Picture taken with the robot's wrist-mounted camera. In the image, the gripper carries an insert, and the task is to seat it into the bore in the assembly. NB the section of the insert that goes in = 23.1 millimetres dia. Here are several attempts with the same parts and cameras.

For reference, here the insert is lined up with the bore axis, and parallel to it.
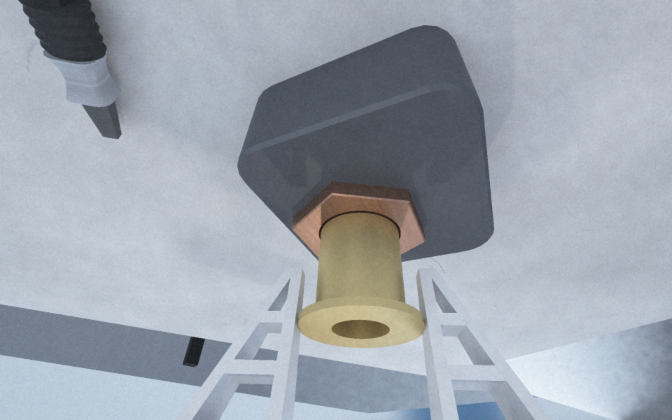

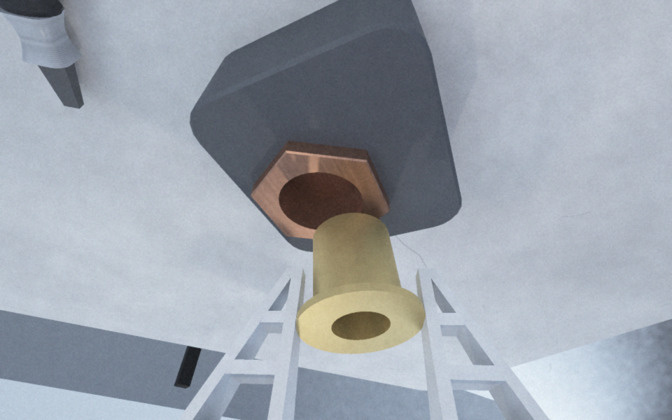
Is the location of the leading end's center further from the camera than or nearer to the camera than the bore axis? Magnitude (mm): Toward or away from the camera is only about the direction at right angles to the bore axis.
Further, 10.3 mm
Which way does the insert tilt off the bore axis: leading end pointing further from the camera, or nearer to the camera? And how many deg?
Further, 5°
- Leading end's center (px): (350, 240)
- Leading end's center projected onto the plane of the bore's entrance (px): (351, 228)
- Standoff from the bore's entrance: 4.7 mm

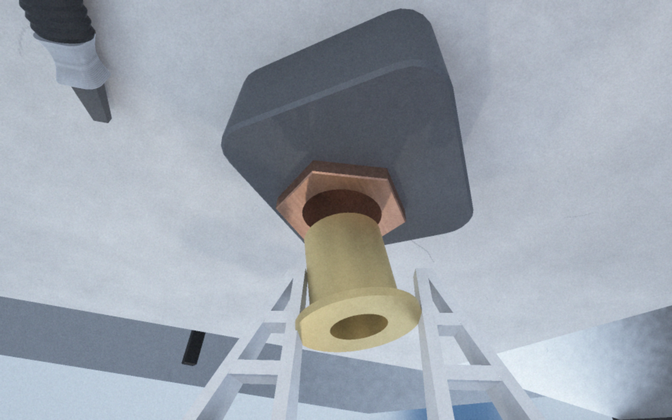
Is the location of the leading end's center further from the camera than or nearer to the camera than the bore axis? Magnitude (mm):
Further, 2.6 mm
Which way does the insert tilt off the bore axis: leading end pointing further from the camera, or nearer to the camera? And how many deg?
Further, 5°
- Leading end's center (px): (342, 238)
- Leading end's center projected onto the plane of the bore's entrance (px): (343, 220)
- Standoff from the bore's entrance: 6.7 mm
